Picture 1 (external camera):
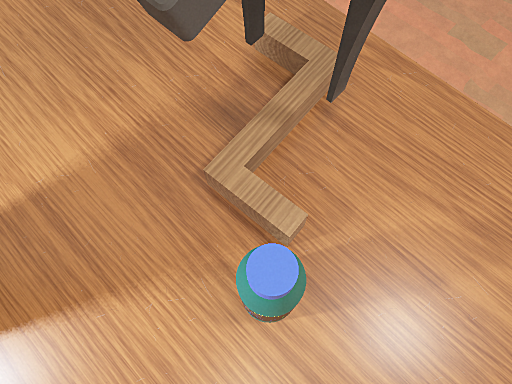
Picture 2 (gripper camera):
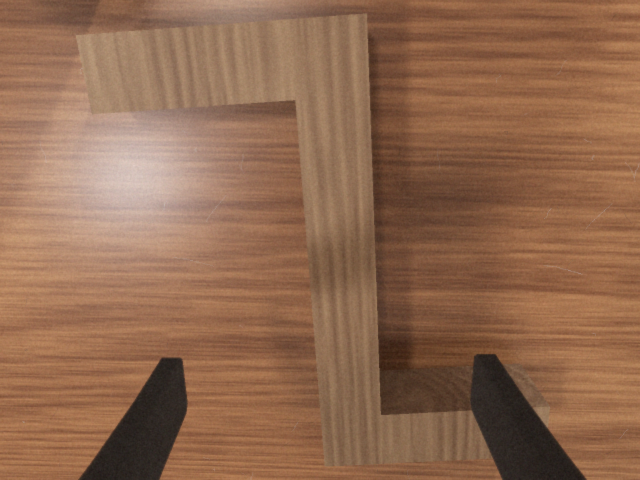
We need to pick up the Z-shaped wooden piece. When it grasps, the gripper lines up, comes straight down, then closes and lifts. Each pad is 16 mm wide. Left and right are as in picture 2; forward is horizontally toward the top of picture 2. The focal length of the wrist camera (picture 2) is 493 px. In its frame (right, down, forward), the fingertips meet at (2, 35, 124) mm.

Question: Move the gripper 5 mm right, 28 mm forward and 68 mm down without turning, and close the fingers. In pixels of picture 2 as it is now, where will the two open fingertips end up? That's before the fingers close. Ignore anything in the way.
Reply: (242, 206) and (440, 203)

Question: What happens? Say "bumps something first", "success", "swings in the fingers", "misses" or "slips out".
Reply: success
